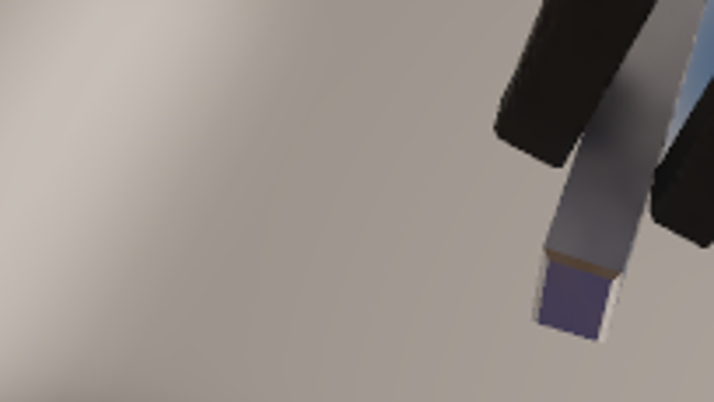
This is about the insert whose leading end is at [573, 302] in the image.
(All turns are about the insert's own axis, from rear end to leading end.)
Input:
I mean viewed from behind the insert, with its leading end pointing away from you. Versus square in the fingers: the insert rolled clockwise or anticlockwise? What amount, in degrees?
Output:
Clockwise, 15°
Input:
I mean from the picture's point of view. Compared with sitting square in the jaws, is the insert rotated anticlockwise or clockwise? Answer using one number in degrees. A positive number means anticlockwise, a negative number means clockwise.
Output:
+15
